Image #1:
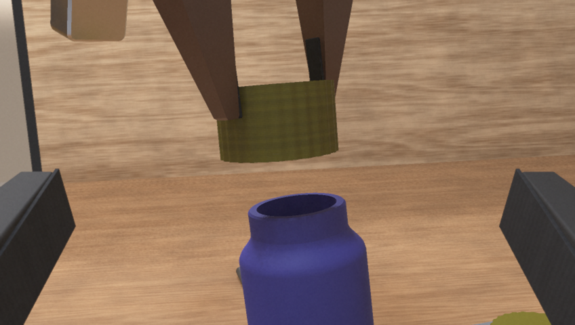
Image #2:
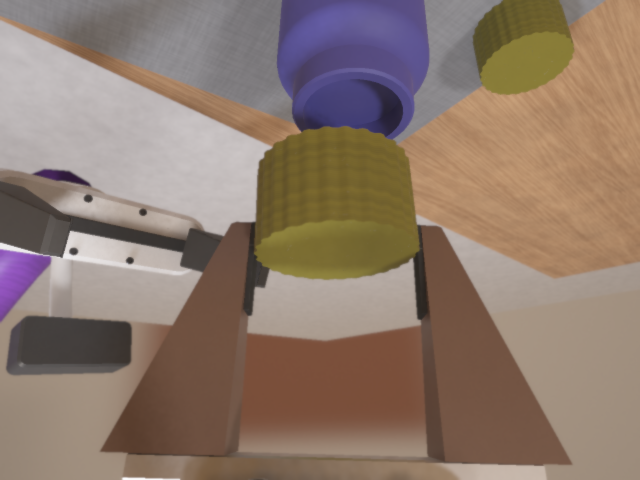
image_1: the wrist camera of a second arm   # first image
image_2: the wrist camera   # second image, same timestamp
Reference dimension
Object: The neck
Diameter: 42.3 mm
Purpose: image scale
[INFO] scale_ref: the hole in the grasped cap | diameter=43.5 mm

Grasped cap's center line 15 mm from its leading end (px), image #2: (334, 215)
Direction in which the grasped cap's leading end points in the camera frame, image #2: [-0.02, -0.92, 0.39]
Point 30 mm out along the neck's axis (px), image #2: (353, 191)
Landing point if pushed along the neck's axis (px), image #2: (334, 115)
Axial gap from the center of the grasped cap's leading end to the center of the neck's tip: 23.5 mm
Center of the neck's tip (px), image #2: (352, 116)

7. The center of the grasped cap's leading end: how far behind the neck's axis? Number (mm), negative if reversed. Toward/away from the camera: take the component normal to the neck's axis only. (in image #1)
-4.6

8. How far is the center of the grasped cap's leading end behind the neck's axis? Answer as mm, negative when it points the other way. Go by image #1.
-4.6

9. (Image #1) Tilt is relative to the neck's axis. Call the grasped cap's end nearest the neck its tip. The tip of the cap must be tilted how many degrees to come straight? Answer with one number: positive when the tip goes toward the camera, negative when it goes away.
-1.5°
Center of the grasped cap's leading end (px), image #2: (333, 173)
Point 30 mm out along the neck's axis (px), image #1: (288, 135)
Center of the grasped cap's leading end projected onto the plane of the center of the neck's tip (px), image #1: (286, 208)

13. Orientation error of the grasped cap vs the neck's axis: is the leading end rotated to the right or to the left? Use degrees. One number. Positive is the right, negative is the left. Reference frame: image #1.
-2.3
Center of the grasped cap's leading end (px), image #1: (279, 153)
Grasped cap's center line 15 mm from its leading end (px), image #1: (276, 117)
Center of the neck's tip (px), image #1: (296, 204)

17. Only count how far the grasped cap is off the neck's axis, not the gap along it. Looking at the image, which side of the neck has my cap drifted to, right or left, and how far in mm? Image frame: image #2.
Left, 6.4 mm

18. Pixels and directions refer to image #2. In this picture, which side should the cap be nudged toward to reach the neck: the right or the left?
It should be nudged toward the right.
